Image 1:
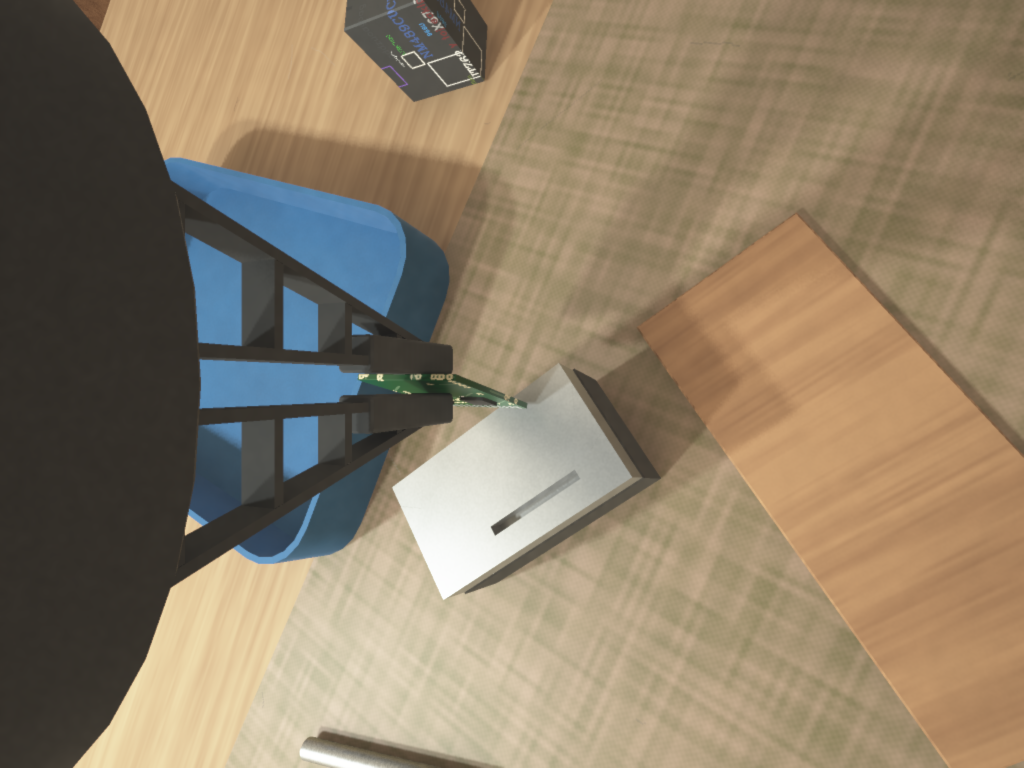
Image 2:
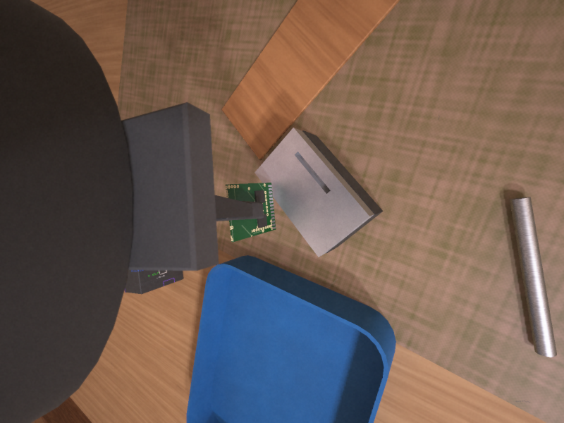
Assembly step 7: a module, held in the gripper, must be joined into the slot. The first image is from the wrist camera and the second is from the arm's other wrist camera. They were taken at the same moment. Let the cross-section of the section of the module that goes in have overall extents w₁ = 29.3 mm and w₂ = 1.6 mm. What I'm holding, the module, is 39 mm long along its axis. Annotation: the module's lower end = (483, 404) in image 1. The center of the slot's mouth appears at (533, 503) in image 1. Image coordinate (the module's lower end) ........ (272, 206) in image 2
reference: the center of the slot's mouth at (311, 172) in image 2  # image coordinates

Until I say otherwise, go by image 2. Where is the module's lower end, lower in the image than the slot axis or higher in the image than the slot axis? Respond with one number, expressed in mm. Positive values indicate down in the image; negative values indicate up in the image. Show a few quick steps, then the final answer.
Leading end at (272, 206), slot at (311, 172)
Gap along the axis ≈ 1.6 mm
Pushed straight in, it lands at (274, 206)
Its miss has a component of 32.9 px down in the image
Scale that way ≈ 1.67 px/mm
Offset = 32.9 / 1.67 = 19.7 mm
So: +19.7
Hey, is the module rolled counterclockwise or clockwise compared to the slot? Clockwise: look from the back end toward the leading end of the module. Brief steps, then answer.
Across its leading end, its midline runs from (270, 182) to (275, 229)
Matched to the slot, that would run from (259, 188) to (286, 224)
So it's rolled about 37° clockwise
So: Clockwise
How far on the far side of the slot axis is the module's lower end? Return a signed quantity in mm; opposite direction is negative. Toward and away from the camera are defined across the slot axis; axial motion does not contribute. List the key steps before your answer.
Image 2: leading end at (272, 206), slot at (311, 172)
Image 1: leading end at (483, 404), slot at (533, 503)
Let g be the gap along the axis, d the offset away from image 2's camera, and s the offset downward in image 2
s ≈ 19.7 mm
In image 2 it looks 21.4 mm out along the axis: 0.41 g + 0.9 d - 0.14 s = 21.4
In image 1 it looks 12.4 mm out along the axis: 0.4 g - 0.22 d + 0.89 s = 12.4
Solving: g = 1.5 mm, d = 26.1 mm
So: +26.1
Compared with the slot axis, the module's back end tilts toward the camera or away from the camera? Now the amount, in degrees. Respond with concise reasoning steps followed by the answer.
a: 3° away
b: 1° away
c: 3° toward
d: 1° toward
If it were straight, the module would be seen about 32° from end-on
It's seen about 35° from end-on
Its back end leans 35 - 32 = 3° away from the camera, so its leading end points toward the camera
So: a
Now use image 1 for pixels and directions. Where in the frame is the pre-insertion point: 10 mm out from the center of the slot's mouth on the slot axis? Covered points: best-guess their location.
(519, 504)
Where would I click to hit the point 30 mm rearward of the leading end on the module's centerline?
(424, 384)
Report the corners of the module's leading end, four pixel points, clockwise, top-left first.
(443, 400), (527, 403), (527, 408), (442, 405)
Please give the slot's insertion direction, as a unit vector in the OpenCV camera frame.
[0.43, 0.15, 0.89]
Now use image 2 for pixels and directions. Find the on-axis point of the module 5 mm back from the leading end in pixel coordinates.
(268, 207)
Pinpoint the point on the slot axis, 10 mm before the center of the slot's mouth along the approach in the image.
(304, 171)
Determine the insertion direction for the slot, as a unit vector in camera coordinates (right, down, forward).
[0.50, -0.08, 0.86]
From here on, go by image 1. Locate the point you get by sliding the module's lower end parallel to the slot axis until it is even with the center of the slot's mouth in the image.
(486, 405)
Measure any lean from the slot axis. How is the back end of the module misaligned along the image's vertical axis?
Tilted up
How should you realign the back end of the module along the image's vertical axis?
Tilt it down
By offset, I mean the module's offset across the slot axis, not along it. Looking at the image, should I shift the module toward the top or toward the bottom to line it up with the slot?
Shift it toward the bottom of the image.
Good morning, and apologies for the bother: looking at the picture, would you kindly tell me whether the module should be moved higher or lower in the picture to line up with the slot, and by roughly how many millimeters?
Lower, by 26.8 mm
